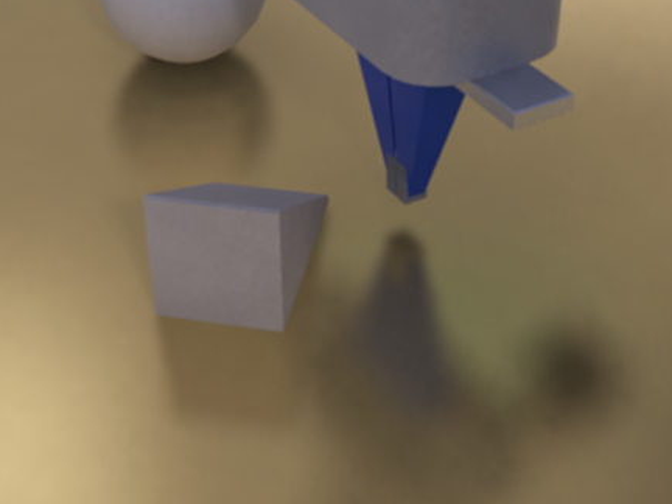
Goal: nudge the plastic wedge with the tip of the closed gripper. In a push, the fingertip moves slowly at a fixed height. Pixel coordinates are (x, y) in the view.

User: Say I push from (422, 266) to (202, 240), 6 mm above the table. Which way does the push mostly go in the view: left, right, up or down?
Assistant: left

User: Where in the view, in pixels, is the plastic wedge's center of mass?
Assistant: (236, 236)

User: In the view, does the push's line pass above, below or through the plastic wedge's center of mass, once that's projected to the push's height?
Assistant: Above it

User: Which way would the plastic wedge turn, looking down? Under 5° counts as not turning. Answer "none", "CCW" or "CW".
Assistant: CCW
